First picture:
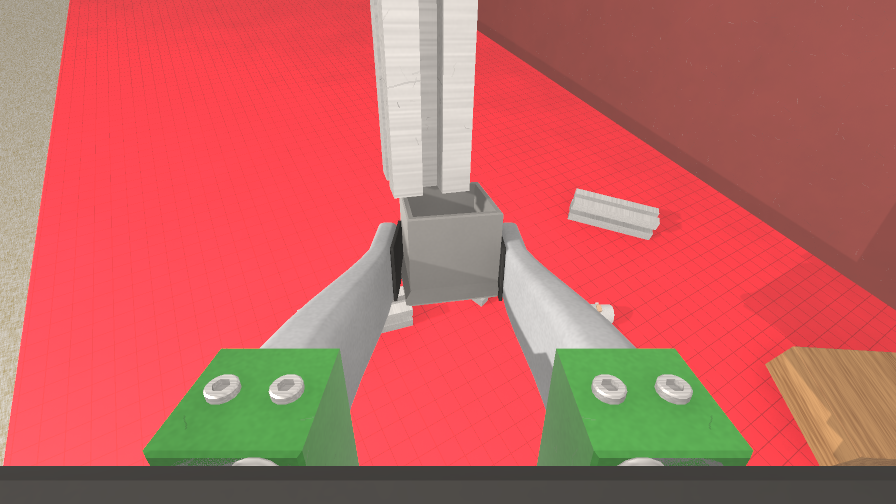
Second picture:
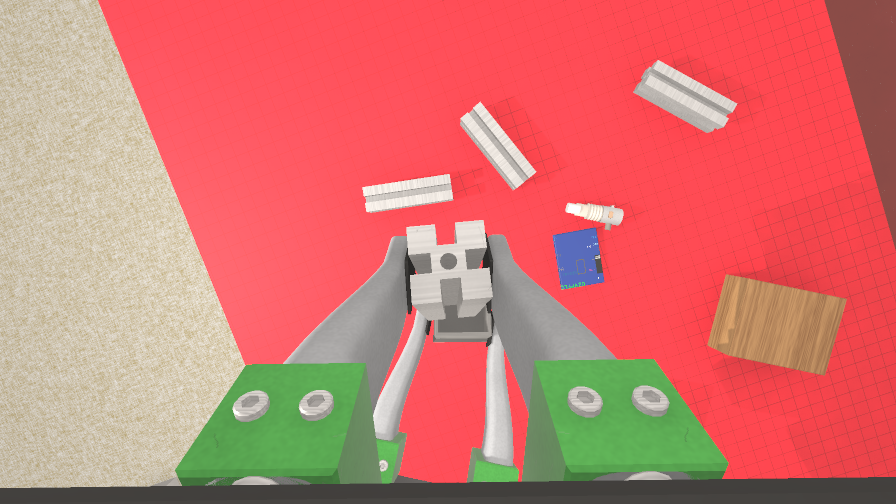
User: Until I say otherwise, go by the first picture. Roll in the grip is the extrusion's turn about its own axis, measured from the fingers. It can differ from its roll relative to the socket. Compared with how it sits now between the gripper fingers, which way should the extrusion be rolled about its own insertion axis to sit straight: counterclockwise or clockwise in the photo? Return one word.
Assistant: clockwise

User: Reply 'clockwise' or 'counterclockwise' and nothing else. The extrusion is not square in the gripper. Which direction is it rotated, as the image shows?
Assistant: counterclockwise

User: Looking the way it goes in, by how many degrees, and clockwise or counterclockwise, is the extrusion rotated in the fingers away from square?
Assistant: It's rotated 5° counterclockwise away from square.

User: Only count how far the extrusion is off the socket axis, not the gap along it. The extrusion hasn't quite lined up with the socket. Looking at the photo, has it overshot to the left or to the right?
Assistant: It has overshot to the left.

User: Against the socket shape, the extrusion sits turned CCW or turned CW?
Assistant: CCW

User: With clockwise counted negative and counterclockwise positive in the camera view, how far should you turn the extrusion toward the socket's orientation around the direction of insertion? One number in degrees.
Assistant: -5°

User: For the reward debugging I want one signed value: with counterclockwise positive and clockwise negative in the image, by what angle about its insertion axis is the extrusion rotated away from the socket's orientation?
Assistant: 5°

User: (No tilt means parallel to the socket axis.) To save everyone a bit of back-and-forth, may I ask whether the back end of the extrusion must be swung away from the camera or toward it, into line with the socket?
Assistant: Away

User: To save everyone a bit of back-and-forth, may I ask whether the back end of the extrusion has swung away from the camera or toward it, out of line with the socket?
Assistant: Toward

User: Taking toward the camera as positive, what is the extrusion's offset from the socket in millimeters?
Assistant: -4 mm
